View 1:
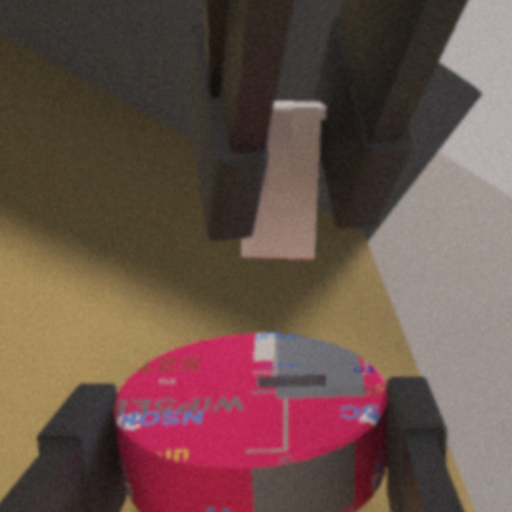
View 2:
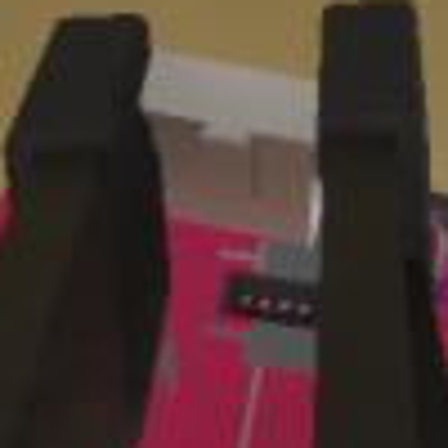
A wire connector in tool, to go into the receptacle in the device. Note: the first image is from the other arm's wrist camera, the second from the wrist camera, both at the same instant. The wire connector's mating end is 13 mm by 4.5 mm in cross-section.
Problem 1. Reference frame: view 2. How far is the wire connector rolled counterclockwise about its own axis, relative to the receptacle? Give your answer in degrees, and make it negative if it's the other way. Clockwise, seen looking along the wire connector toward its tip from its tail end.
-2
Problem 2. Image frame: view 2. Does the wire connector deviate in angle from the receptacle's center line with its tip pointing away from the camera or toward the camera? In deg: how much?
Away, 2°
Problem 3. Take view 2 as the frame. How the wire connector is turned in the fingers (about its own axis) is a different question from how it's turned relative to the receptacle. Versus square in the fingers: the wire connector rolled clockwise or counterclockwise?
Clockwise
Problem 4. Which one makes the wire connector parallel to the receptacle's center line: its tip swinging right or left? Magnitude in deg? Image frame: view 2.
Right, 3°
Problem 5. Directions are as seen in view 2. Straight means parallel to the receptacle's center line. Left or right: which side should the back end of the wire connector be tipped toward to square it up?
Left
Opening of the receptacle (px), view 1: (291, 381)
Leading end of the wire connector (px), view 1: (278, 254)
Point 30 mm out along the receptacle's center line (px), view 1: (286, 232)
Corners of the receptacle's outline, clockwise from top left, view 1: (257, 376), (325, 374), (326, 385), (256, 388)
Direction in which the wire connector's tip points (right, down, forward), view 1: [-0.04, 0.92, 0.39]
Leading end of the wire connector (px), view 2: (246, 209)
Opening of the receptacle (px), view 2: (283, 301)
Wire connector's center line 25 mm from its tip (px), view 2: (237, 105)
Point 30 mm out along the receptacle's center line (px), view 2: (259, 199)
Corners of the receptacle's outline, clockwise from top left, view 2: (224, 268), (352, 289), (344, 335), (215, 314)
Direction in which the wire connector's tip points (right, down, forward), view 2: [-0.02, 0.50, 0.87]
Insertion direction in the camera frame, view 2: [0.04, 0.51, 0.86]
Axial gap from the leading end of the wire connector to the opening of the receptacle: 25.7 mm
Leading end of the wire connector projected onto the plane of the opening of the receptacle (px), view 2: (268, 295)
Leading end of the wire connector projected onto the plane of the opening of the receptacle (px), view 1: (282, 380)
